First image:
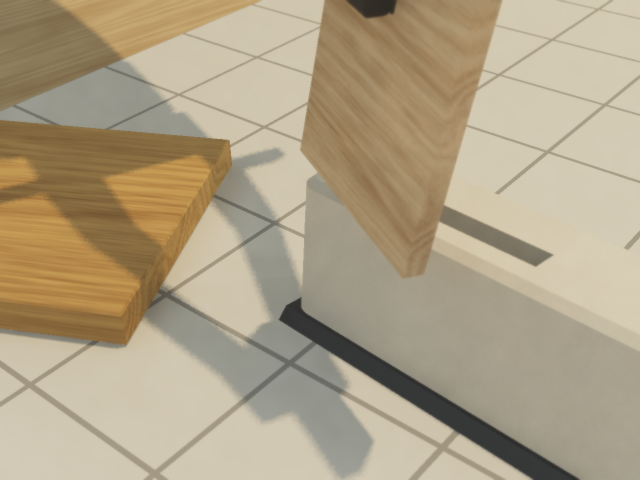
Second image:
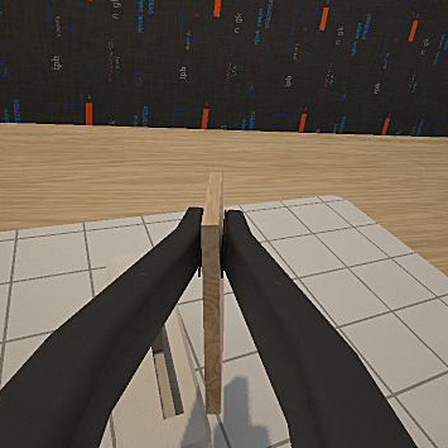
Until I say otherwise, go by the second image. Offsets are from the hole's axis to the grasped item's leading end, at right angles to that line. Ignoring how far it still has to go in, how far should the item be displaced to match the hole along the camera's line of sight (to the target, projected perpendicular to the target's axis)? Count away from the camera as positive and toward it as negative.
+6 mm
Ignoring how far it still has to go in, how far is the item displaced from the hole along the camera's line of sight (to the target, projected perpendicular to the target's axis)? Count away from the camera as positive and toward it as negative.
-6 mm
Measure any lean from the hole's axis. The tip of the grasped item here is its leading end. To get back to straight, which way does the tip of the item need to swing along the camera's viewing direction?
Away from the camera
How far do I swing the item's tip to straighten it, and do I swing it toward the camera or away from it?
9°, away from the camera
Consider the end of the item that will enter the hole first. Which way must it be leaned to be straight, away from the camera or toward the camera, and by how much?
Away from the camera, 9°
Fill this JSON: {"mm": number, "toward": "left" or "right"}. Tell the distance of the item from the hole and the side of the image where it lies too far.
{"mm": 21, "toward": "right"}
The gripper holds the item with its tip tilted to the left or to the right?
The tip is tilted to the right.
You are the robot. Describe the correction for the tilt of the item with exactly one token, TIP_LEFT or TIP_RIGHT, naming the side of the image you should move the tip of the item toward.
TIP_LEFT
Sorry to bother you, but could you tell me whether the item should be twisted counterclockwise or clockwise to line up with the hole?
Counterclockwise
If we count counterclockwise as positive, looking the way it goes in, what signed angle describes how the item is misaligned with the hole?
-19°
